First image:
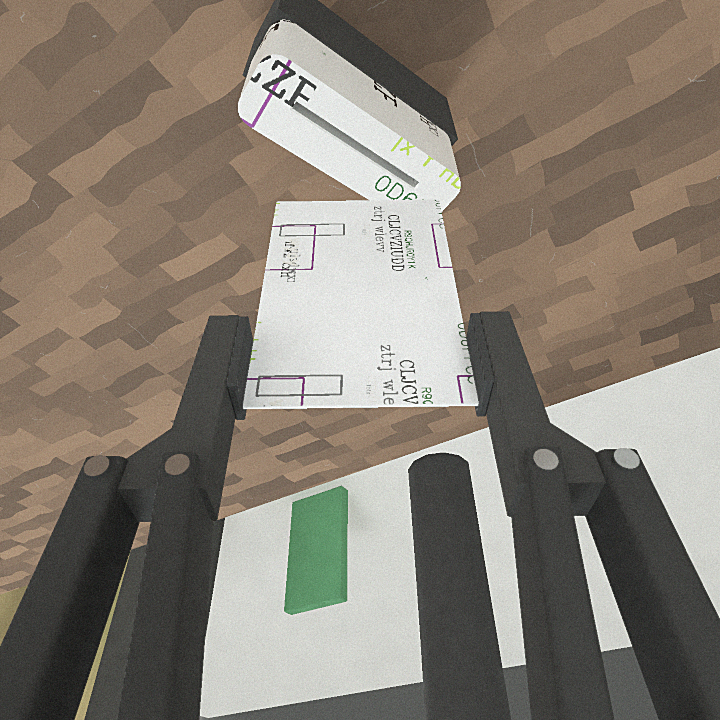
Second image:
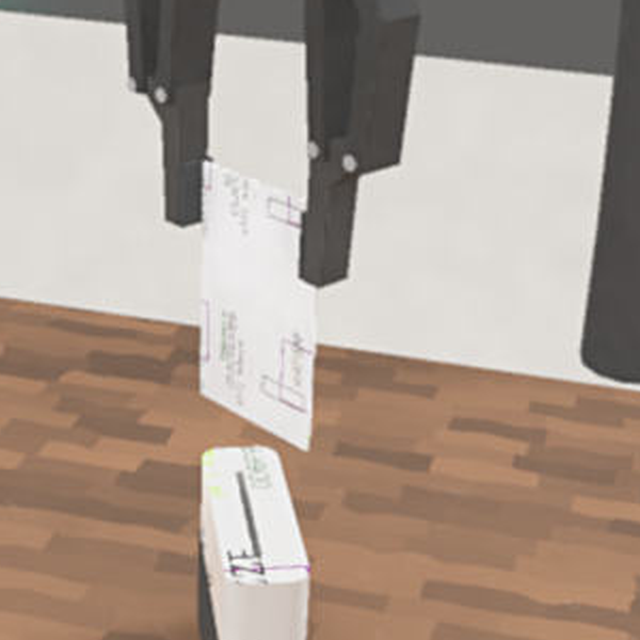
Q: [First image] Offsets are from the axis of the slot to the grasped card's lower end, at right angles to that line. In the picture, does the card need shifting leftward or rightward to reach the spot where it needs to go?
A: It needs shifting rightward.

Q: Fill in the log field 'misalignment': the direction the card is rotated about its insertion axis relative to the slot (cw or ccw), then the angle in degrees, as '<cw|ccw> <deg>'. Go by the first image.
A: ccw 35.5

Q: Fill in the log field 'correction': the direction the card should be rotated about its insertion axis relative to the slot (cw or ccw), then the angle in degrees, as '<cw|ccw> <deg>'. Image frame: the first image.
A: cw 35.5
